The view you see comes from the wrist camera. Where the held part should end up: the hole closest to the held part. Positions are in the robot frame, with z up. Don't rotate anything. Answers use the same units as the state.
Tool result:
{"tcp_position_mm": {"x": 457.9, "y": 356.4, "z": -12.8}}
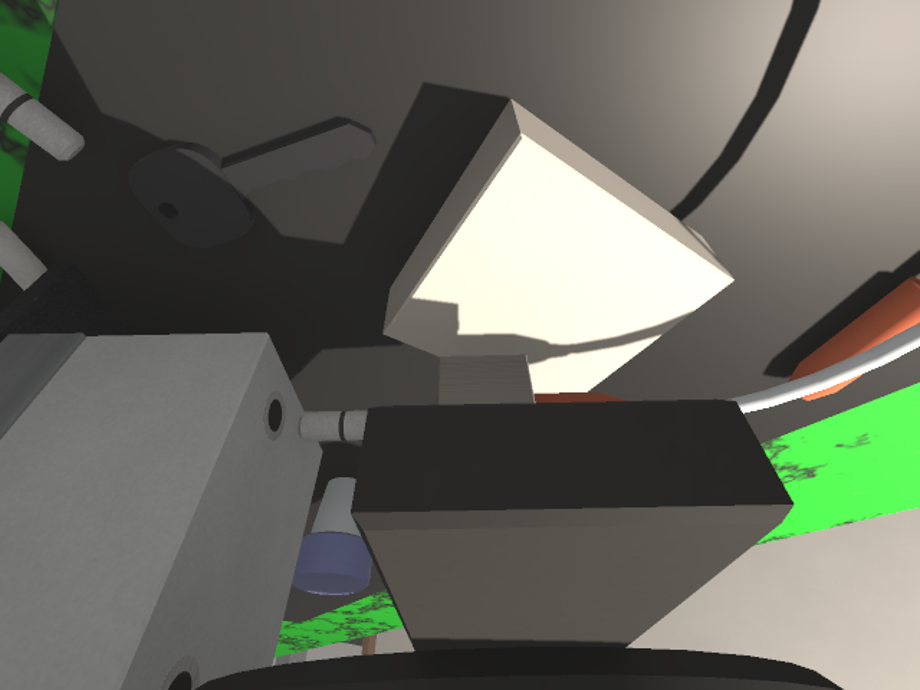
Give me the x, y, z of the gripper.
{"x": 457.9, "y": 356.4, "z": -12.8}
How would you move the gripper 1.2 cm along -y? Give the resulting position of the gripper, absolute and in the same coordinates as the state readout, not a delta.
{"x": 457.9, "y": 344.4, "z": -12.8}
